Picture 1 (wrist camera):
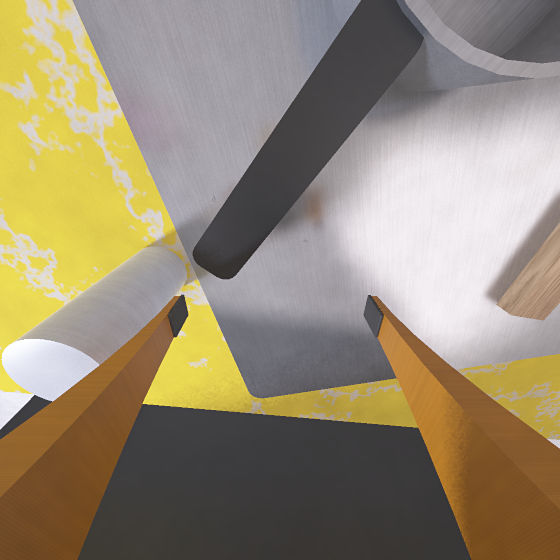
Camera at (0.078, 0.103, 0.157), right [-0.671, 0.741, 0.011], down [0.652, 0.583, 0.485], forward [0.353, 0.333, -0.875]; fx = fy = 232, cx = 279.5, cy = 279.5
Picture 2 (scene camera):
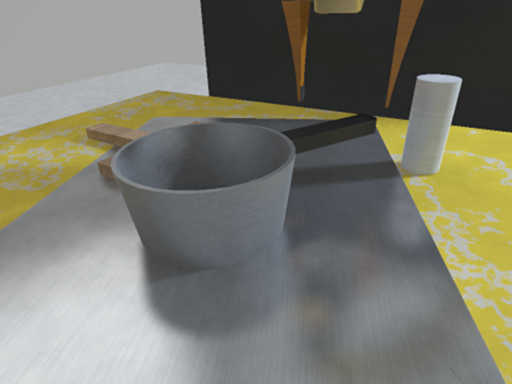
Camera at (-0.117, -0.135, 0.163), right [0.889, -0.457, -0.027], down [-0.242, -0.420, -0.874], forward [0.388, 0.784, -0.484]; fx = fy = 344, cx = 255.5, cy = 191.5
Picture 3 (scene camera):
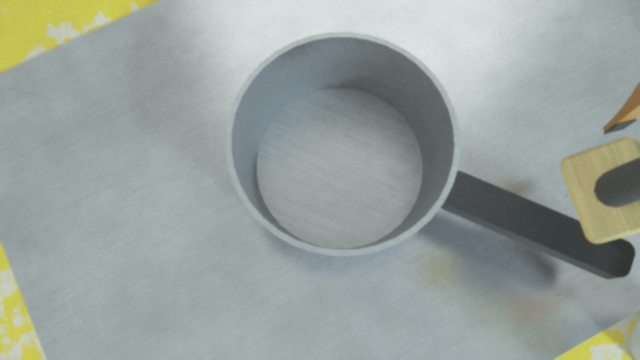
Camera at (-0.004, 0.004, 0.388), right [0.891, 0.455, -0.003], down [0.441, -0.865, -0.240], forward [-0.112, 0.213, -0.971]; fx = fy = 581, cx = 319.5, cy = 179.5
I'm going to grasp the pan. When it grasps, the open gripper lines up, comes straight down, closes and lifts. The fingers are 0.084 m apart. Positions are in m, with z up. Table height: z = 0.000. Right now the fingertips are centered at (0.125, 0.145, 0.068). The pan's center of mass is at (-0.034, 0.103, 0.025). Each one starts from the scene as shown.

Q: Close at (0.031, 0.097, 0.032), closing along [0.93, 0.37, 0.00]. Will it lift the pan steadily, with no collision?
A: No

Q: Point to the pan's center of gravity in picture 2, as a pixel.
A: (217, 192)

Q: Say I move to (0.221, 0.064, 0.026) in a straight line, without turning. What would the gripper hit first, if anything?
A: The plastic cylinder
